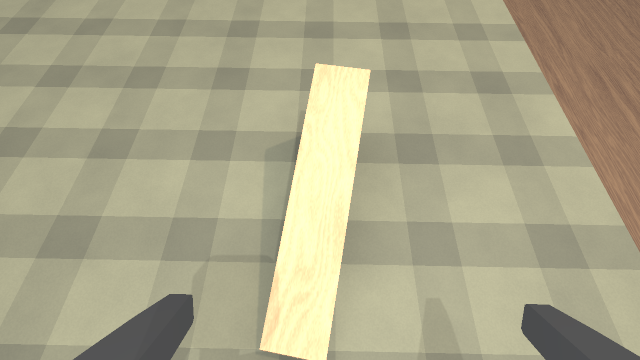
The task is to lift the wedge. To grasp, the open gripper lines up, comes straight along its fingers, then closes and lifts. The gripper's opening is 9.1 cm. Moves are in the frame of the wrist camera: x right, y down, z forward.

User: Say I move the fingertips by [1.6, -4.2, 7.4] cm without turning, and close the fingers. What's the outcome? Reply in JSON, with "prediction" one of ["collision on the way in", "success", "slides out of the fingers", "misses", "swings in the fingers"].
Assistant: {"prediction": "success"}
